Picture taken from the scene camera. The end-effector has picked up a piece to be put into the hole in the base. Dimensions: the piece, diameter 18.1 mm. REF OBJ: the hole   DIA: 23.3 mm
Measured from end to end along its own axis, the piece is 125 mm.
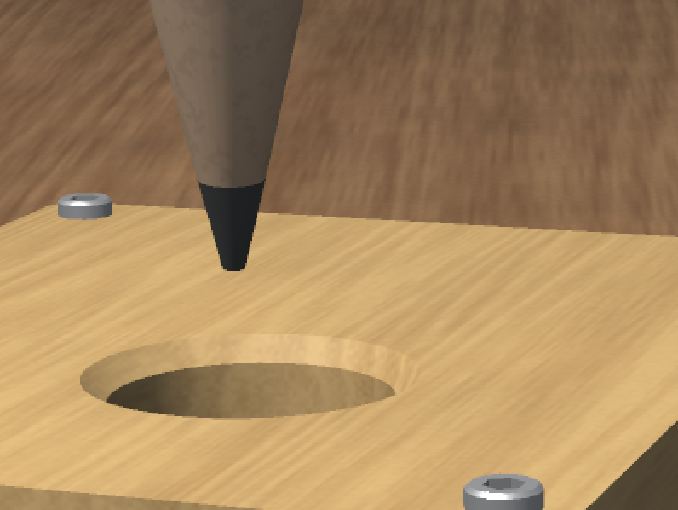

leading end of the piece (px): (233, 267)
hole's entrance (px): (250, 374)
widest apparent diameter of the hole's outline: 291 px
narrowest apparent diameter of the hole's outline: 72 px
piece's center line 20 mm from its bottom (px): (227, 18)
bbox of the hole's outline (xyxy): [105, 339, 395, 411]
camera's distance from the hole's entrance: 24.9 cm
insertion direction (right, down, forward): [0.02, 0.95, 0.32]
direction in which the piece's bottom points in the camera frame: [0.01, 0.91, 0.42]
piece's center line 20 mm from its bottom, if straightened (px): (226, 12)
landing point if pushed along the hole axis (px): (237, 374)
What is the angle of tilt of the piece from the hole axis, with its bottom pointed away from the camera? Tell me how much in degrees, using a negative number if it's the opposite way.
6
